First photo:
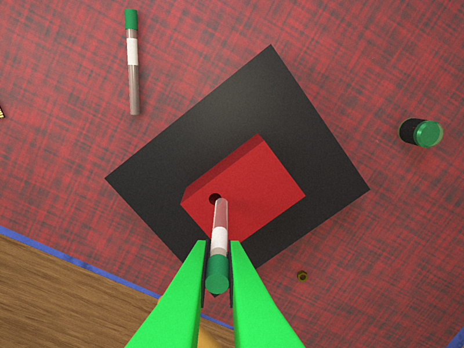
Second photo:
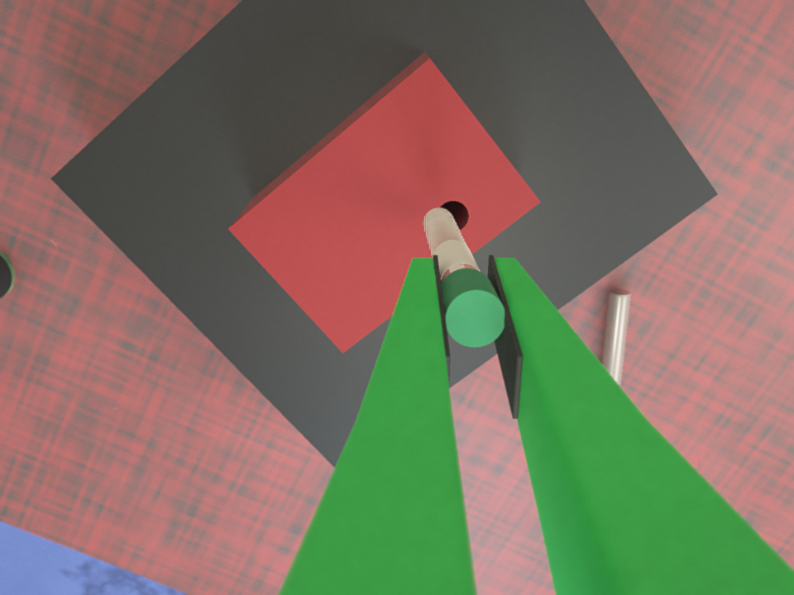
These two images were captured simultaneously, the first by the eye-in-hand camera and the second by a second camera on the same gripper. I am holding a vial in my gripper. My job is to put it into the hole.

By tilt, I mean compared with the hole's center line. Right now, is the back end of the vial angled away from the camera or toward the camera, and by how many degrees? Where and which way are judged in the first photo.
Away from the camera, 3 degrees
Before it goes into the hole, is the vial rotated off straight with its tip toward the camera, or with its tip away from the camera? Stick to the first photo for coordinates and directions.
It's rotated with its tip toward the camera.
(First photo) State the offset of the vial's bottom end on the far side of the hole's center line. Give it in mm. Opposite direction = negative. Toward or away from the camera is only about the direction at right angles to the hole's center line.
+0.1
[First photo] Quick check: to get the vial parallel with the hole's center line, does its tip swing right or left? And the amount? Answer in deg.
Left, 1°
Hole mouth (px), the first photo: (215, 199)
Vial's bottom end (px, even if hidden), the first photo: (221, 203)
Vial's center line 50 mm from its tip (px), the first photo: (219, 242)
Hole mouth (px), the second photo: (452, 216)
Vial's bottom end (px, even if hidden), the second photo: (438, 222)
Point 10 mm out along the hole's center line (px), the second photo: (455, 225)
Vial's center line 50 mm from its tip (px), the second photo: (456, 268)
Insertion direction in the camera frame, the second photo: [0.00, -0.34, 0.94]
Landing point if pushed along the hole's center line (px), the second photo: (437, 215)
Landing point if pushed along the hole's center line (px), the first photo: (221, 199)
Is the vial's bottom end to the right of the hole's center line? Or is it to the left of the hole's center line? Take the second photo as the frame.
Left
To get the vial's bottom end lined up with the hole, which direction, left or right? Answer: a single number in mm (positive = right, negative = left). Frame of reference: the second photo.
+4.4
